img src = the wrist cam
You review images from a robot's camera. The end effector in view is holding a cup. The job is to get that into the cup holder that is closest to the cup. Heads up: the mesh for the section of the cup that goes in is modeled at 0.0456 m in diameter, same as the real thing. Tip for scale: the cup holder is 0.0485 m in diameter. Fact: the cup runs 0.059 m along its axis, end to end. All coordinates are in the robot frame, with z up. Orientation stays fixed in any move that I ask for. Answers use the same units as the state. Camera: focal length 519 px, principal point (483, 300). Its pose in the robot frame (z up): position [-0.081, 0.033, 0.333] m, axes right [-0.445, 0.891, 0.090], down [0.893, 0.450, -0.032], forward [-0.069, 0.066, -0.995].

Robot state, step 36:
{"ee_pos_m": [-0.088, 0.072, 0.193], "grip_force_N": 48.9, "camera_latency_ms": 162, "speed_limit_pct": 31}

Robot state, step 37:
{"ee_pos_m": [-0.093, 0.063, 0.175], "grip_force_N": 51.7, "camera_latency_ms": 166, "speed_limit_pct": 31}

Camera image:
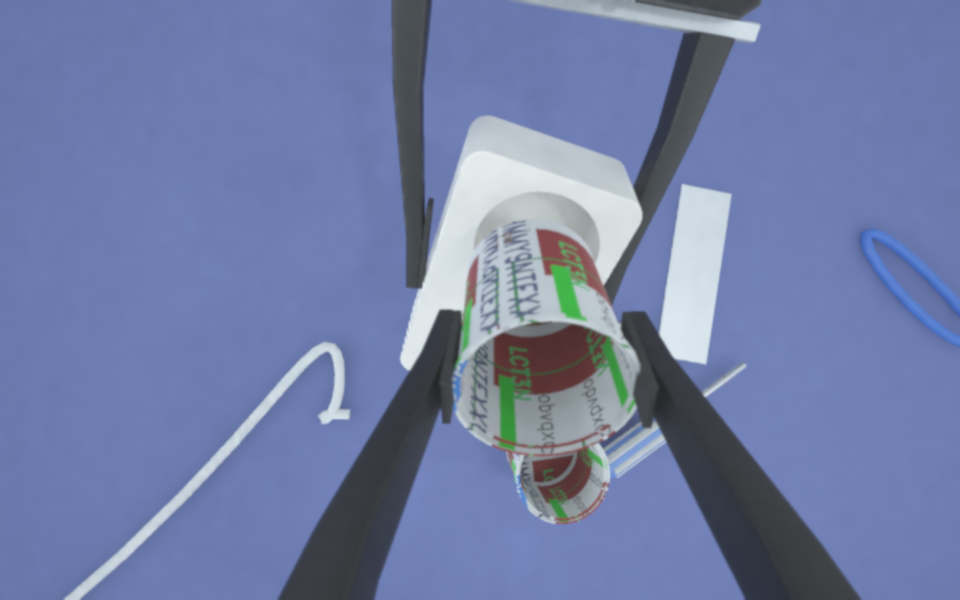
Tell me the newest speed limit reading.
31%
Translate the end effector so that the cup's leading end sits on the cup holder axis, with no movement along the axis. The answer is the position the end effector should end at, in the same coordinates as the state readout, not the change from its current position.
[-0.094, 0.065, 0.176]
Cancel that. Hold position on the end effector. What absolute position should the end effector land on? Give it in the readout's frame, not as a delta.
[-0.093, 0.063, 0.175]
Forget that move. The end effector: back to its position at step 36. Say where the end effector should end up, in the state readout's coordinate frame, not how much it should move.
[-0.088, 0.072, 0.193]
